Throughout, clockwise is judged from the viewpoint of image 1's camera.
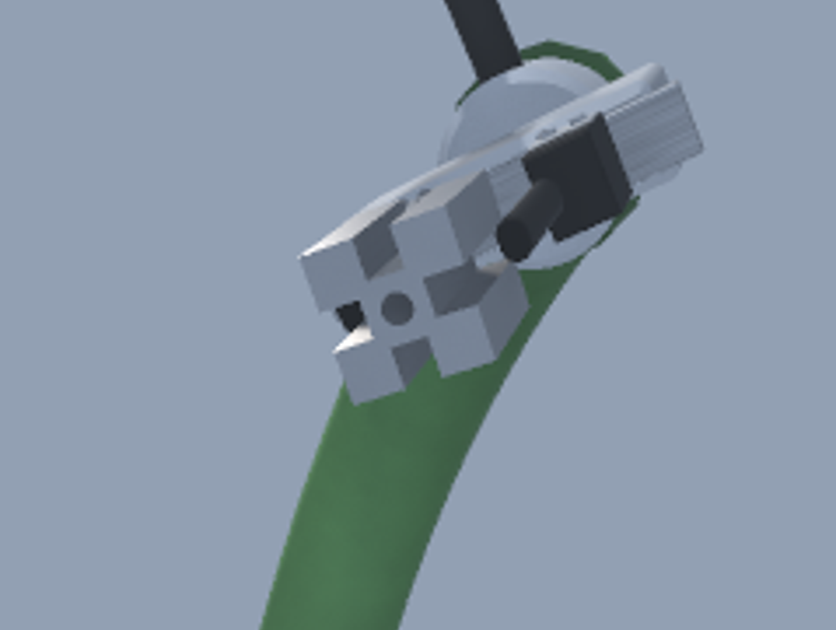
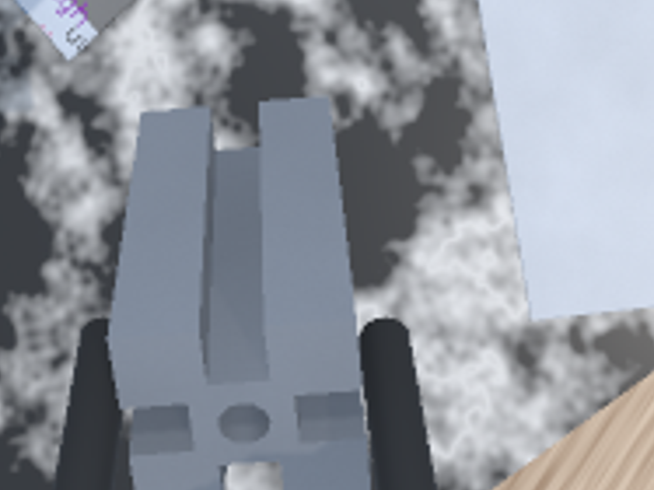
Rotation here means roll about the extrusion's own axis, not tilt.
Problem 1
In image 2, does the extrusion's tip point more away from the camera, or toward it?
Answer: away

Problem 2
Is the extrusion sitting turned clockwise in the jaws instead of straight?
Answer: yes

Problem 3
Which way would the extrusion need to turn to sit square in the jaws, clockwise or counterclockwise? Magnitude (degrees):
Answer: 6 deg counterclockwise
